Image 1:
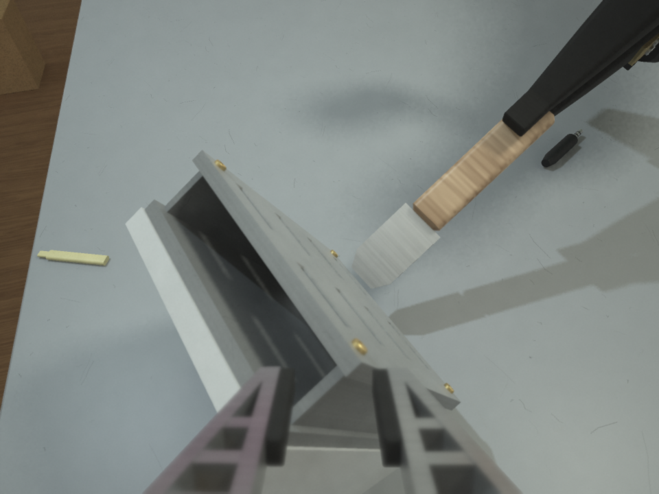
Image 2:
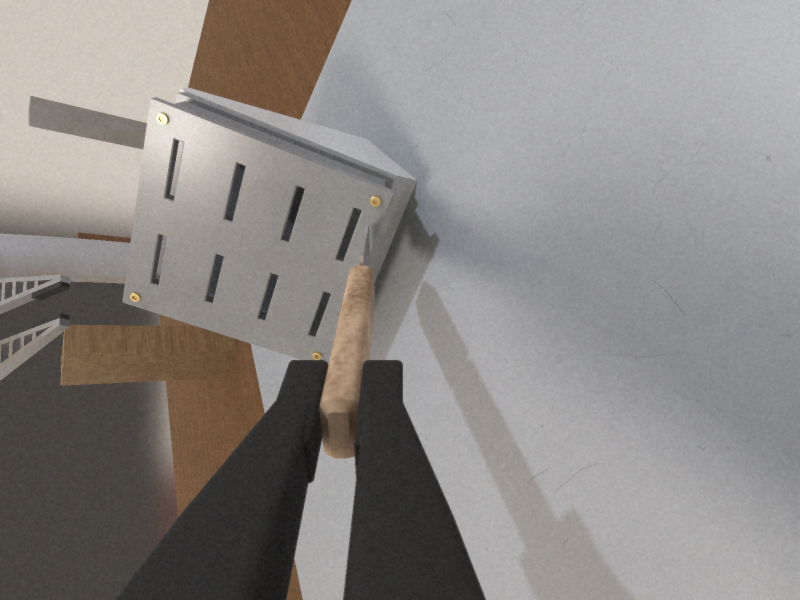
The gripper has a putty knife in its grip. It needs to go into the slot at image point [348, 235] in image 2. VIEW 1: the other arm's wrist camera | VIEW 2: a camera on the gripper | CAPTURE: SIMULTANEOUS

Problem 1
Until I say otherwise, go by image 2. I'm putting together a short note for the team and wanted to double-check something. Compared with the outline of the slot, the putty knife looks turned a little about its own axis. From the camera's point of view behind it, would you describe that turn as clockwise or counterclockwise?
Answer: Counterclockwise
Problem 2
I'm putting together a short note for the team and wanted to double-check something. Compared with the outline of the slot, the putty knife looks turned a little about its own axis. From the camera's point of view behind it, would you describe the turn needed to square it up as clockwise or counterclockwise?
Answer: Clockwise
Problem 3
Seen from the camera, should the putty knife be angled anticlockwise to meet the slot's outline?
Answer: No
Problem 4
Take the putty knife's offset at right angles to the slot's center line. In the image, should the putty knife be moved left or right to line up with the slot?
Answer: Left
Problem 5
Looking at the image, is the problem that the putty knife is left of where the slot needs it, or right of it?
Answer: It's right of it.
